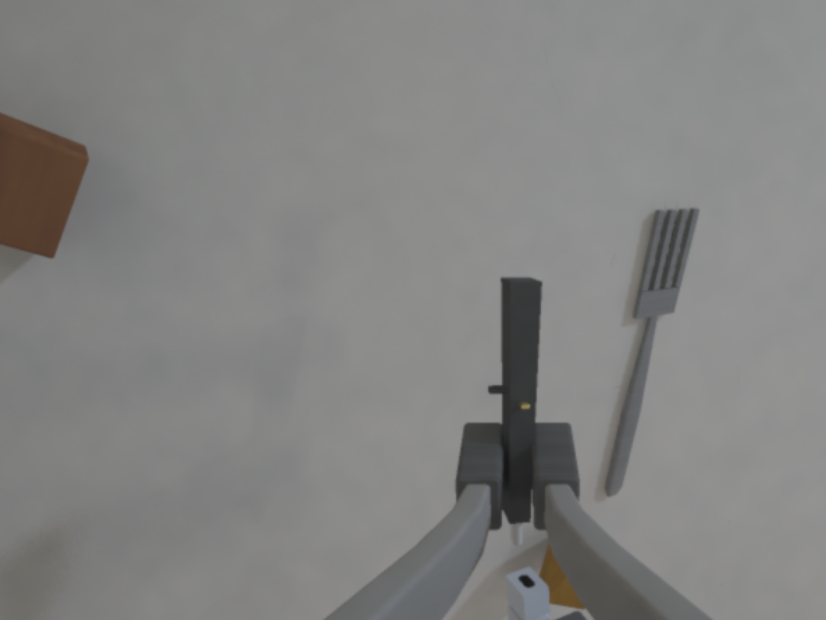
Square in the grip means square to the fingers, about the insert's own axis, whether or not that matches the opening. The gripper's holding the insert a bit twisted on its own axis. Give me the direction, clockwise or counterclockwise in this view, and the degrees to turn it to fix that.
Clockwise, 14°
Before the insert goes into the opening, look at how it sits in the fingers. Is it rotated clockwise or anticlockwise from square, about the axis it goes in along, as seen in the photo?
It's rotated anticlockwise from square.
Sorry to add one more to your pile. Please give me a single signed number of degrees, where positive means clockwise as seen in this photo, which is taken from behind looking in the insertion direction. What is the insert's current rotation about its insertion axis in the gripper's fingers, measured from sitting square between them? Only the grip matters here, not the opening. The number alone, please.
-14
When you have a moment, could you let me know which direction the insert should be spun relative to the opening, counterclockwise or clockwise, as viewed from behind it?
Counterclockwise
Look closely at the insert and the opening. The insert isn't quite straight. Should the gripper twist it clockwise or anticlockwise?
anticlockwise
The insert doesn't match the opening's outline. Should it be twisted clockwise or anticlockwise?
anticlockwise
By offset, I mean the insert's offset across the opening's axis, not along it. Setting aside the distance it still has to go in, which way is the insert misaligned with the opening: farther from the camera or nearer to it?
Nearer
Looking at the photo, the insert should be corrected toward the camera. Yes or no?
No
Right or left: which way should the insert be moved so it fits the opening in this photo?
right
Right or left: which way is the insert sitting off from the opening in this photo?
left
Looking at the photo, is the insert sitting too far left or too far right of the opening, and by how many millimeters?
Too far left, 1.7 mm
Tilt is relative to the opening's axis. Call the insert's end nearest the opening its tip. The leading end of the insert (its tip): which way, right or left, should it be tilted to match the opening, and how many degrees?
Right, 4°
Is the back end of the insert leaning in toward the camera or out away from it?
away
